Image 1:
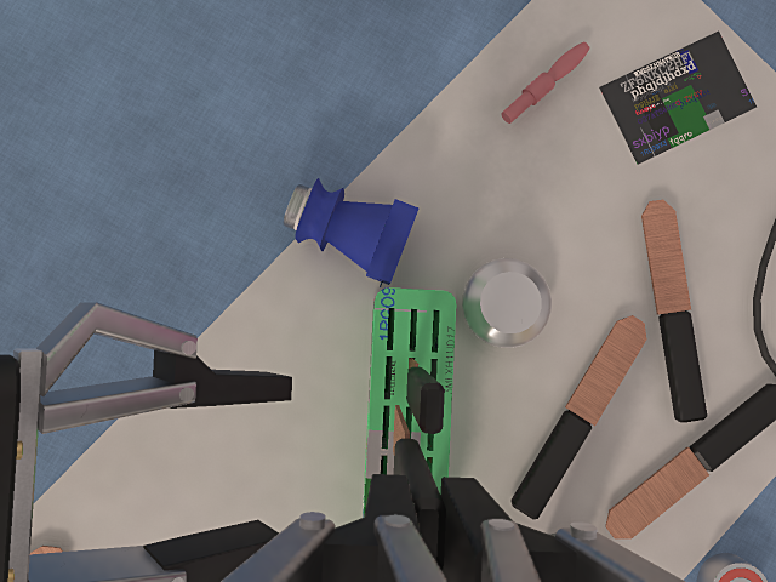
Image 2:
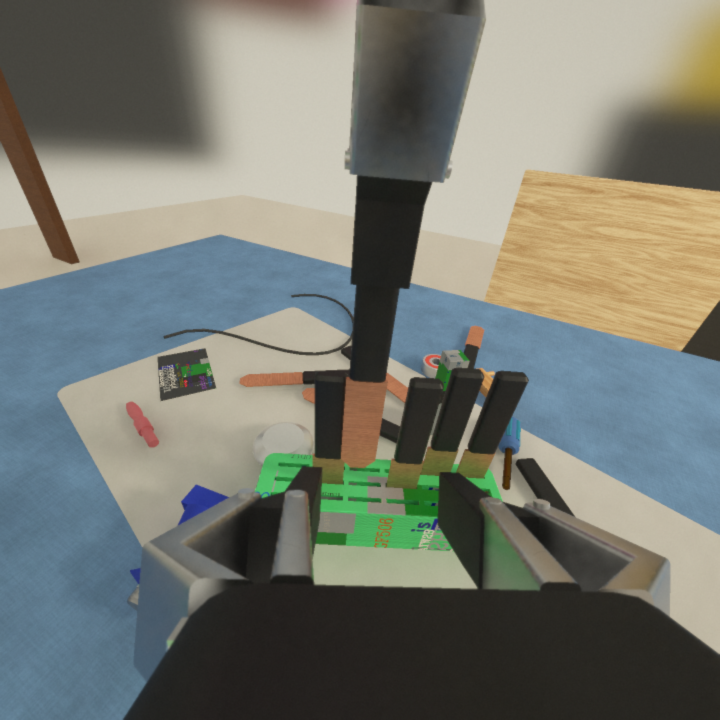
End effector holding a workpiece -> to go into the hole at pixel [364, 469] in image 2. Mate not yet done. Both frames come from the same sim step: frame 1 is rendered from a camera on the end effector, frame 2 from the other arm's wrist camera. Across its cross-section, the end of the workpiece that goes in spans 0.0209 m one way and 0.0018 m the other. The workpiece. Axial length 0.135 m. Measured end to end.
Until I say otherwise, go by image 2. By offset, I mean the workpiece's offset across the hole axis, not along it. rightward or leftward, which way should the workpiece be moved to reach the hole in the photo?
rightward
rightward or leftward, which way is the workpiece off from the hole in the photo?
leftward
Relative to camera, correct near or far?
Far
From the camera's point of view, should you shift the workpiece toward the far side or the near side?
The far side
